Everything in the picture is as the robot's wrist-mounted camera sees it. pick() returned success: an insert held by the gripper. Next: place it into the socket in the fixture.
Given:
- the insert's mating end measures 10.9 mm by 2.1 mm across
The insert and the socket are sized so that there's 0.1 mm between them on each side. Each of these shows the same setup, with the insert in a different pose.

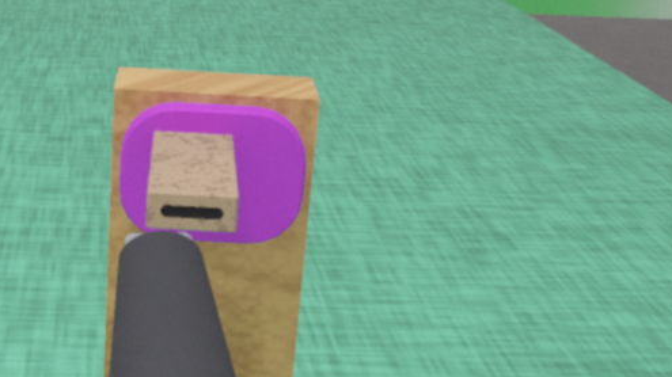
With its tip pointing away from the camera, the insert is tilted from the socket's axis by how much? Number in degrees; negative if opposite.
-1.3

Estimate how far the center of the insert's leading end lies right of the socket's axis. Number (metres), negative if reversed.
-0.0054

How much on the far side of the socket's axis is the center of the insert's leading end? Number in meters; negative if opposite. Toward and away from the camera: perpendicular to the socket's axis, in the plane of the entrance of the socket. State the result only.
-0.0010

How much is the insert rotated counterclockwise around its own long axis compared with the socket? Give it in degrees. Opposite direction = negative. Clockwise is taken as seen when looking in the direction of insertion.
2.0
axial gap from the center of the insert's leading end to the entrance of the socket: 0.0135 m

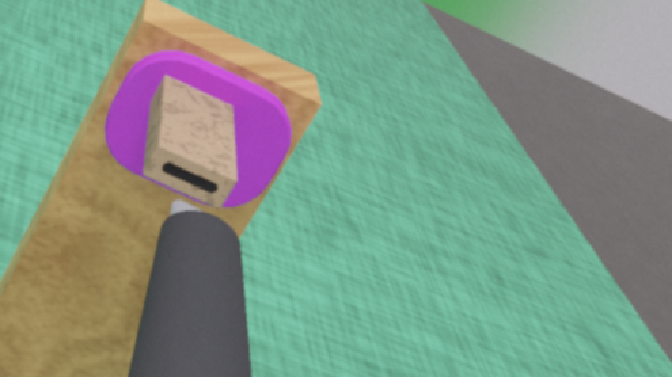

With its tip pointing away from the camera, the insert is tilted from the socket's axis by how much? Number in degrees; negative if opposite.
1.2

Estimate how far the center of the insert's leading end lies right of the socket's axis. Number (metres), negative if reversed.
0.0021

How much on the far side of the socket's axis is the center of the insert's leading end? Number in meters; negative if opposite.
-0.0045

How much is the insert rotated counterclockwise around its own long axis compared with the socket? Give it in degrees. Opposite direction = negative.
-1.8
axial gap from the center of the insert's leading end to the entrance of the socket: 0.0216 m

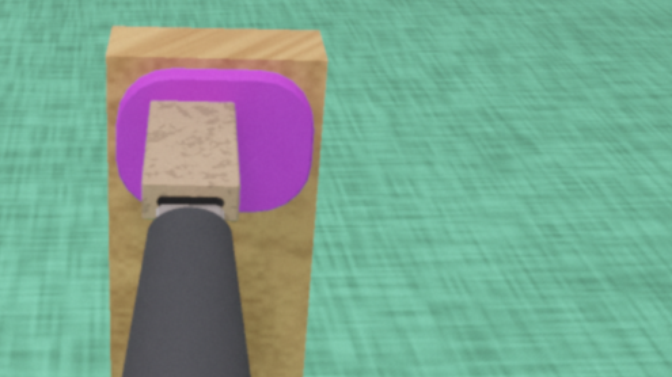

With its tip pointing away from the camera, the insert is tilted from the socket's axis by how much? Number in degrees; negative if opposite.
0.0

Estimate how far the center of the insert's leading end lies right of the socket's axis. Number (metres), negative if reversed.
0.0000

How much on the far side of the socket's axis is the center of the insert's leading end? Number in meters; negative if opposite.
0.0000

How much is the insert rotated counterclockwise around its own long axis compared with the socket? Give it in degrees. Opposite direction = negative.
0.0
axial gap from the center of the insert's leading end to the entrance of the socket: 0.0026 m
